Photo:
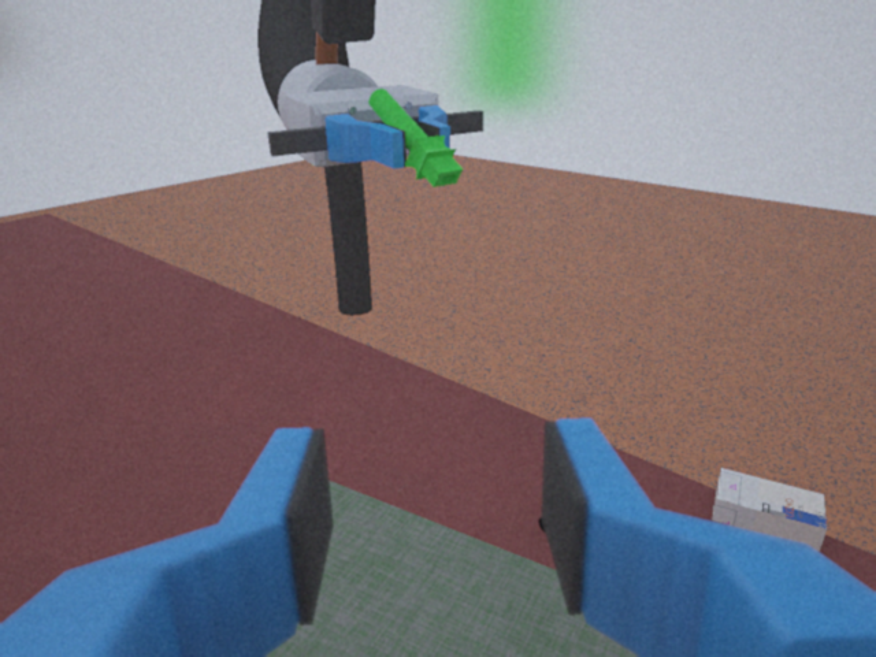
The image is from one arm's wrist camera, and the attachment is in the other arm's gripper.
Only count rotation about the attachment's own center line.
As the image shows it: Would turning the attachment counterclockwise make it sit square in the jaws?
Yes
